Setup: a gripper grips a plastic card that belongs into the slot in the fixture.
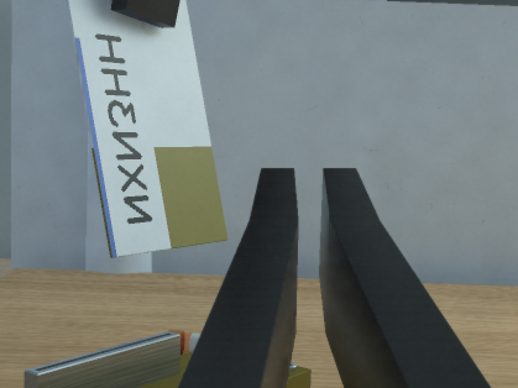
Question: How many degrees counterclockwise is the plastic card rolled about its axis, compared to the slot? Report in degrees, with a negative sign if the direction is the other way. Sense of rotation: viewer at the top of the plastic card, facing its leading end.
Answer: 1
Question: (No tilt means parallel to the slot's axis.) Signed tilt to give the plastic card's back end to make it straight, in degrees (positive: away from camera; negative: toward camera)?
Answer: -11°
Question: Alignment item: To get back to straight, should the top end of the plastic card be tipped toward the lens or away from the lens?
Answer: The top end should be tipped 11° toward the lens.
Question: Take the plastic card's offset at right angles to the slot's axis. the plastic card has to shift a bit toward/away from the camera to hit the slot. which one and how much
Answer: toward, 7.9 mm
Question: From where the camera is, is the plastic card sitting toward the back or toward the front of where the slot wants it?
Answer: back
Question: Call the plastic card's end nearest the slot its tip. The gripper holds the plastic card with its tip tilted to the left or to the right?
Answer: The tip is tilted to the right.
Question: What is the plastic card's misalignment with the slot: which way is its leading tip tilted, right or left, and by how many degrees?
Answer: Right, 11 degrees
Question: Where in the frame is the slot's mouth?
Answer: (108, 350)
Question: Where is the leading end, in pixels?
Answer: (173, 248)
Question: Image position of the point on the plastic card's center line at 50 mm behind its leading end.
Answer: (146, 88)
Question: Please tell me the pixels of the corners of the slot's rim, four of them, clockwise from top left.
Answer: (36, 369), (167, 333), (171, 334), (40, 370)
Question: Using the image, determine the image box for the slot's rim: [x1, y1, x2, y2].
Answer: [36, 333, 171, 370]
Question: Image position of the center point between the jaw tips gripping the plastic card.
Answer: (131, 19)
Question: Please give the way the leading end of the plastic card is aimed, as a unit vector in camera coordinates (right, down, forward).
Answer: [0.17, 0.98, -0.03]
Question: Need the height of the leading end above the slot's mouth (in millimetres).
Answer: 29.9 mm
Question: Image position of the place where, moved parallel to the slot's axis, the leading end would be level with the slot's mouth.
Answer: (171, 343)
